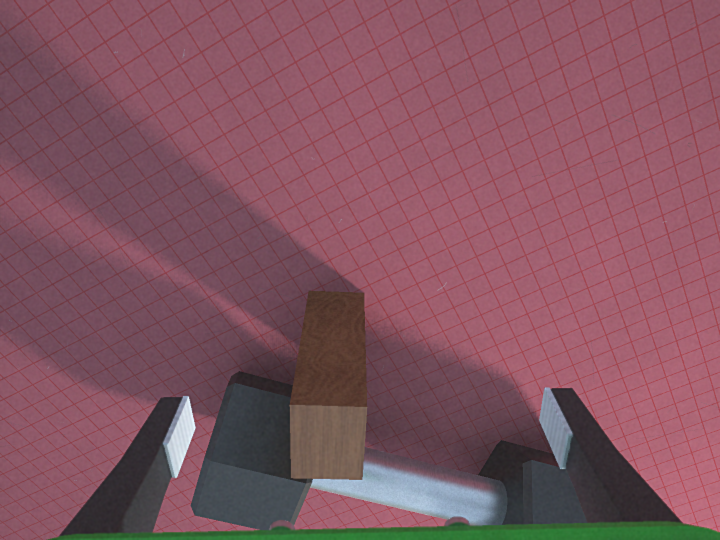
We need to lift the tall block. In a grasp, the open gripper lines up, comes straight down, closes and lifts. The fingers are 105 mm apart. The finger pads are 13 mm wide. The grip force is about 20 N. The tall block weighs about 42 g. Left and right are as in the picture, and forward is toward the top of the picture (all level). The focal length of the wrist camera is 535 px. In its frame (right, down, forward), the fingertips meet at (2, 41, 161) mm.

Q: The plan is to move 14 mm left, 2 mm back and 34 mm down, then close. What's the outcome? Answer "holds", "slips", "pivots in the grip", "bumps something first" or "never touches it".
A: never touches it
